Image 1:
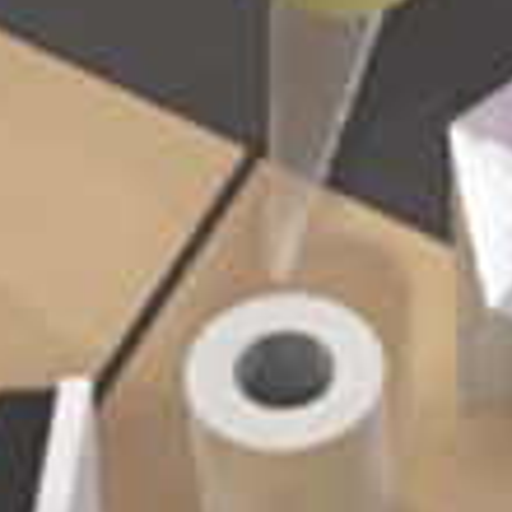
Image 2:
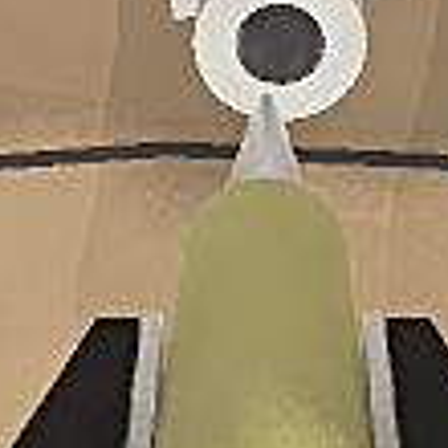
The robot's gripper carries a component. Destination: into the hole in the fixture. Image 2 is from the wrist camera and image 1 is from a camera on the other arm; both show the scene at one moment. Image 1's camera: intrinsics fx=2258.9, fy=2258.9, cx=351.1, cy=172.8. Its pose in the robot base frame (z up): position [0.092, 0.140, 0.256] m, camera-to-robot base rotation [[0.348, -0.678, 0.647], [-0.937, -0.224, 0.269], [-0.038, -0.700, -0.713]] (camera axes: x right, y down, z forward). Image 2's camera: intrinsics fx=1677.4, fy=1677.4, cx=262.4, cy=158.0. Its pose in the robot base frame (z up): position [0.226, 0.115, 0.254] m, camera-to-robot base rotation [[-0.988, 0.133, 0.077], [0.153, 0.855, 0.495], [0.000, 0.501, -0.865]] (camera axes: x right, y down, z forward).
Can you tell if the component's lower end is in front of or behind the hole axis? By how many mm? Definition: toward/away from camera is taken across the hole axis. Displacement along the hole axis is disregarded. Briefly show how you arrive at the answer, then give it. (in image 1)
Image 1: tip at [277, 273], hole at [284, 369]
Image 2: tip at [266, 102], hole at [280, 44]
Let g be the gap along the axis, d the offset away from image 1's camera, and s the offset to the right in image 1
s ≈ 0.2 mm
In image 1 it looks 10.4 mm out along the axis: 0.64 g + 0.77 d = 10.4
In image 2 it looks -1.7 mm across the axis (right is positive): -0.84 d - 0.55 s = -1.7
Solving: g = 14.0 mm, d = 1.9 mm
=> behind, 1.9 mm
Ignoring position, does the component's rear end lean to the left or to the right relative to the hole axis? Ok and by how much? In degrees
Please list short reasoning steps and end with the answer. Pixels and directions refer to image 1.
Tip at [277, 273]
30 mm back along its center line: [311, 91]
If it were straight, that would be at [258, 70]
The difference has a component of 50.2 px to the right
At about 10.18 px/mm, that's 50.2 / 10.18 = 4.9 mm
Its rear end leans asin(4.9 / 30) = 9° that way, so its tip points to the left
=> right, 9°
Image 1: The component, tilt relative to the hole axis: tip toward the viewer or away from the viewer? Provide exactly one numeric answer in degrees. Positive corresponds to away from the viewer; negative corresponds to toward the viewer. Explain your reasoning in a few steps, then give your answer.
If it were straight, the component would be seen about 42° from end-on
It's seen about 37° from end-on
Its rear end leans 42 - 37 = 5° toward the viewer, so its tip points away from the viewer
=> 5
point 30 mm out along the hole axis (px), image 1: [267, 183]
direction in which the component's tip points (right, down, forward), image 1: [-0.14, 0.63, 0.77]
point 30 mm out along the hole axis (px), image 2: [282, 162]
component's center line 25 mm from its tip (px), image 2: [266, 170]
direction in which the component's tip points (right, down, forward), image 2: [0.01, -0.32, 0.95]
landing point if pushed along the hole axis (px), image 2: [266, 51]
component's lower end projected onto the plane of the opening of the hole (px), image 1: [284, 356]
